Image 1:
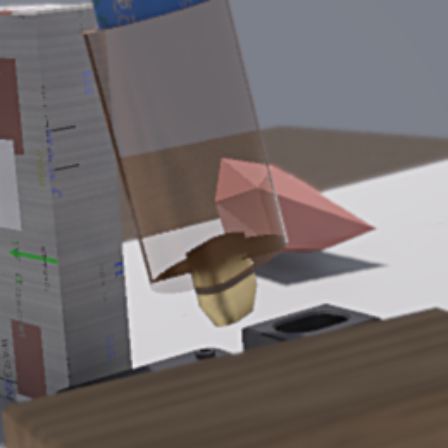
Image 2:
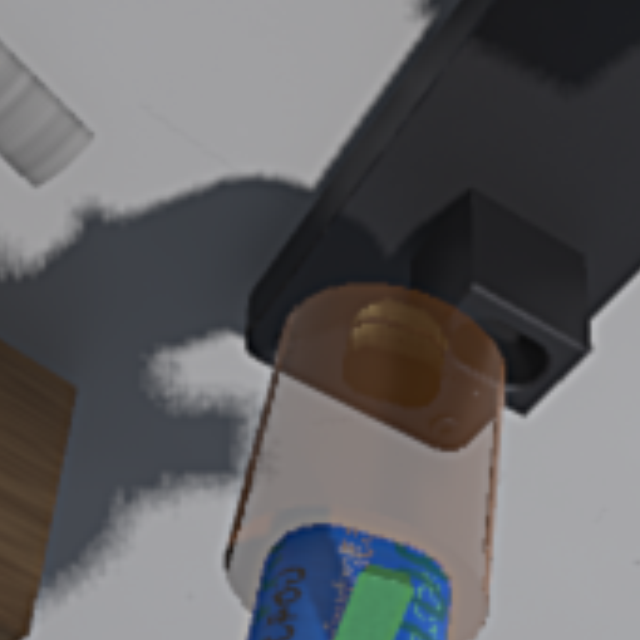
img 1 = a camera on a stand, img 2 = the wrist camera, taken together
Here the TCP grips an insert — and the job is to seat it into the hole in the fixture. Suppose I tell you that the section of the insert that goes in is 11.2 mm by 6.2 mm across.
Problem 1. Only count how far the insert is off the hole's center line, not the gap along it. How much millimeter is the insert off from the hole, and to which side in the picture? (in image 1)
11.8 mm to the left

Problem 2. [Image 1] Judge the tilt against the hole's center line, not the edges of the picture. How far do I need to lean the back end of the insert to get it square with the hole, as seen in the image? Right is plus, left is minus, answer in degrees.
10°

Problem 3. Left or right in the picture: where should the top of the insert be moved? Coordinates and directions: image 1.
Right

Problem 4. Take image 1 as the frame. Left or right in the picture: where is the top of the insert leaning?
Left

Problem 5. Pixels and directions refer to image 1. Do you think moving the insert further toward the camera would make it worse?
Yes

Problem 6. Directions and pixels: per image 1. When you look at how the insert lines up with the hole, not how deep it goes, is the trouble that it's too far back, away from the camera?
No
